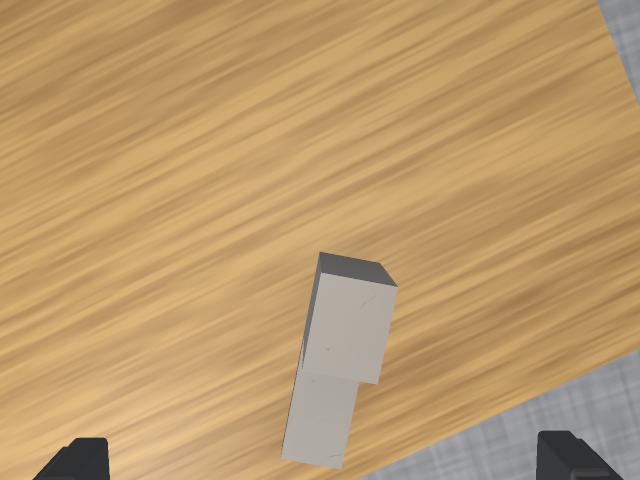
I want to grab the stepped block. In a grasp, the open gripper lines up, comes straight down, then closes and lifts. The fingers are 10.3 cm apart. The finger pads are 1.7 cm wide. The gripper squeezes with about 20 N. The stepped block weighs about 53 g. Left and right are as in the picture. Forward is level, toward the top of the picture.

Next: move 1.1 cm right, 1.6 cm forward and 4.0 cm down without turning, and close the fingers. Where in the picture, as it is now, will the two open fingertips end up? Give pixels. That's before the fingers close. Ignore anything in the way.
[192, 353] and [520, 349]

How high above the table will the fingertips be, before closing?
6.0 cm

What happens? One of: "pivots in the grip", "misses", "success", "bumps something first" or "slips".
misses

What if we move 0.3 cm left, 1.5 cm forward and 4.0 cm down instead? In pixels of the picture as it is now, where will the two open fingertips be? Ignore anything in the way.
[148, 359] and [475, 354]

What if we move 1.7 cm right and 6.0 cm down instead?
[223, 379] and [512, 375]
